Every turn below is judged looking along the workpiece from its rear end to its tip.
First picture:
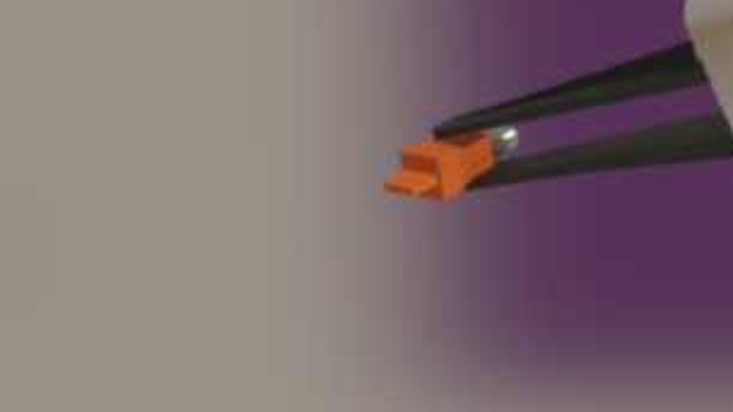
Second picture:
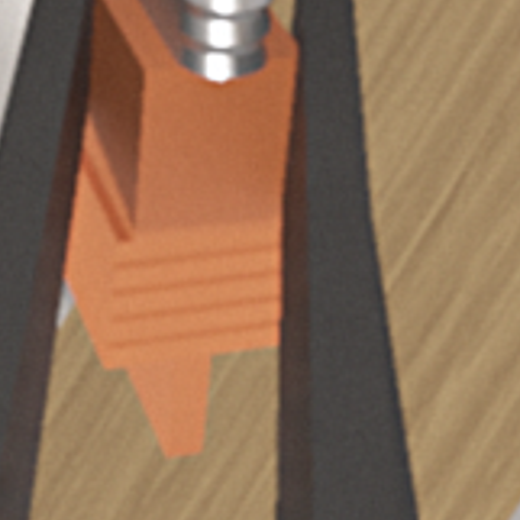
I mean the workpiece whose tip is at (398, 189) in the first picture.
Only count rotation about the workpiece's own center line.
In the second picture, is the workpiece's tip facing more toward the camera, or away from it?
away
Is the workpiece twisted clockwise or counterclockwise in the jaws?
counterclockwise
